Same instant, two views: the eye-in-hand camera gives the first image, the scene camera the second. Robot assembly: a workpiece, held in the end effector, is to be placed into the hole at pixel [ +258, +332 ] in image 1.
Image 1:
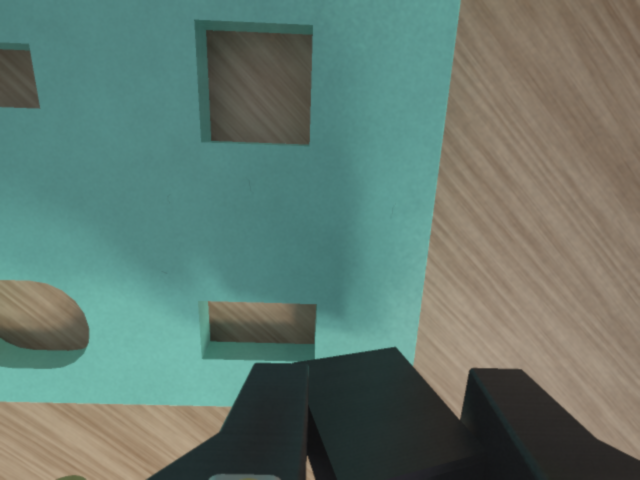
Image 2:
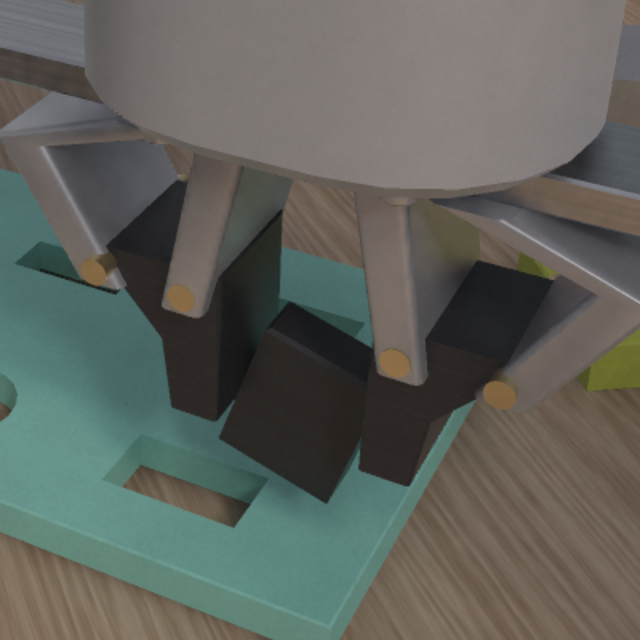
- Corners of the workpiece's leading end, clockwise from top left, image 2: (243,414), (341,473), (323,502), (222,441)
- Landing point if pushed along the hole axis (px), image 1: (339,337)
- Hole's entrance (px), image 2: (185,479)
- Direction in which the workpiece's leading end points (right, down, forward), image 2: [-0.26, 0.77, 0.58]
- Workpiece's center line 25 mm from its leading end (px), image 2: (332,350)
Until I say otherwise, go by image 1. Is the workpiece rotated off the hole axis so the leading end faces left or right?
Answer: Left
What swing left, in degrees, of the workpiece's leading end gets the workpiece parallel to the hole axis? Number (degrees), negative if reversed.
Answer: -17
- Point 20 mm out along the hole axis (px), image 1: (240,395)
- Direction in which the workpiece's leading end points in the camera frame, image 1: [-0.30, -0.29, 0.91]
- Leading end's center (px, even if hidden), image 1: (343,373)
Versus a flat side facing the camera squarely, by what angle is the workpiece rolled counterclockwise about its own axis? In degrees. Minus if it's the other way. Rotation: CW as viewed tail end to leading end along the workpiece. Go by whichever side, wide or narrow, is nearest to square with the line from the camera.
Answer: -28
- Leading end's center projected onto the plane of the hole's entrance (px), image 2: (278,515)
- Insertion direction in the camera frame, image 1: [-0.01, -0.29, 0.96]
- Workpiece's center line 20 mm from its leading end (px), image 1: (394,462)
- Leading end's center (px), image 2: (282,457)
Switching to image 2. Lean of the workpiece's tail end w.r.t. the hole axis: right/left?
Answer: Right
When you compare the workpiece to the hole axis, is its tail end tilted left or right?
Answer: Right
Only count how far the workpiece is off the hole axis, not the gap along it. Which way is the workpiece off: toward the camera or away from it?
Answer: Toward the camera, 7.9 mm.
